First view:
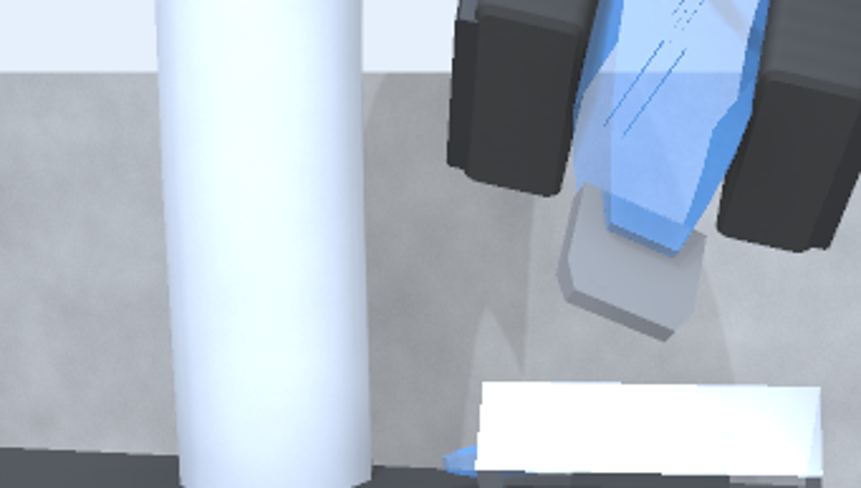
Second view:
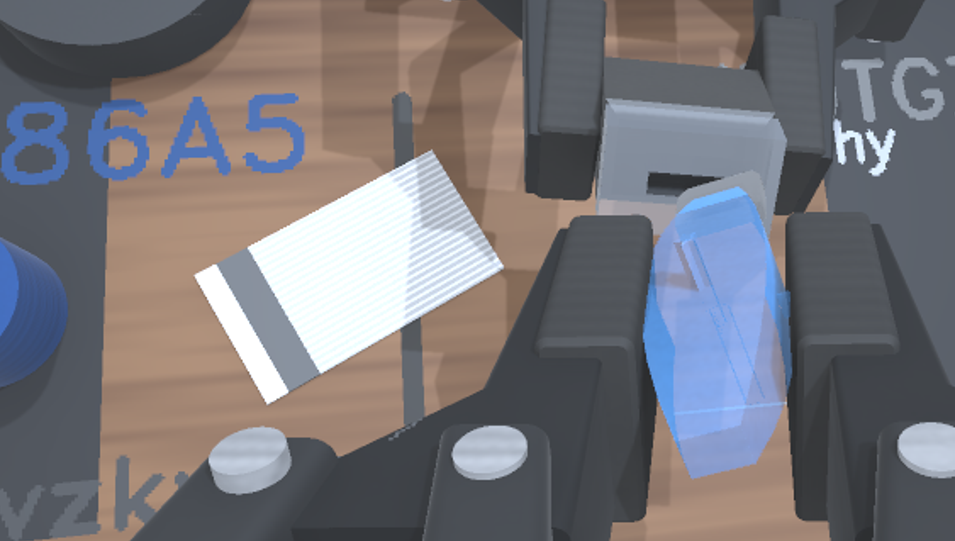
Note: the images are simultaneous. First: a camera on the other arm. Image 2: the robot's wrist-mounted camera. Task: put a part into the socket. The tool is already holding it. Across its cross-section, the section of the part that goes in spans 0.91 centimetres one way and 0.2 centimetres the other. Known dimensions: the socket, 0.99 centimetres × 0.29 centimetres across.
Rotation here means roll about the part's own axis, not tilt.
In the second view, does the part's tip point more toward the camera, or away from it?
Away

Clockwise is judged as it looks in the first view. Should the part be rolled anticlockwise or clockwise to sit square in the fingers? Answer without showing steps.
Anticlockwise

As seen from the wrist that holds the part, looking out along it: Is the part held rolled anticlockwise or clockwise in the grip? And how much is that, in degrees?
Anticlockwise, 17°
